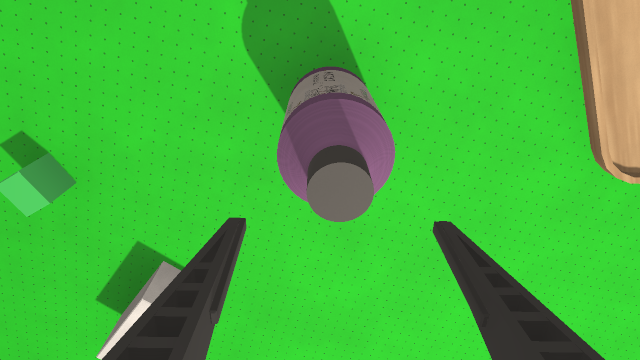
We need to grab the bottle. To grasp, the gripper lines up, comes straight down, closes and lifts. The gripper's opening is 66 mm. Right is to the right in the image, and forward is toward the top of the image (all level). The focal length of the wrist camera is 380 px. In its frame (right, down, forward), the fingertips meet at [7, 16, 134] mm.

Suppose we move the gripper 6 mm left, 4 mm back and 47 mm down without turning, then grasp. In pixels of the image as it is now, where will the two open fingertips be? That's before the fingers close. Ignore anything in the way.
[250, 176] and [391, 179]

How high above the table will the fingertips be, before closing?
108 mm

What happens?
It's held firmly, and lifts cleanly.

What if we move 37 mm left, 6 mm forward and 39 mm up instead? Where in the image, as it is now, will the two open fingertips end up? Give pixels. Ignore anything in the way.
[71, 285] and [332, 289]

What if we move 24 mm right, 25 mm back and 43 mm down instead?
[314, 218] and [450, 221]
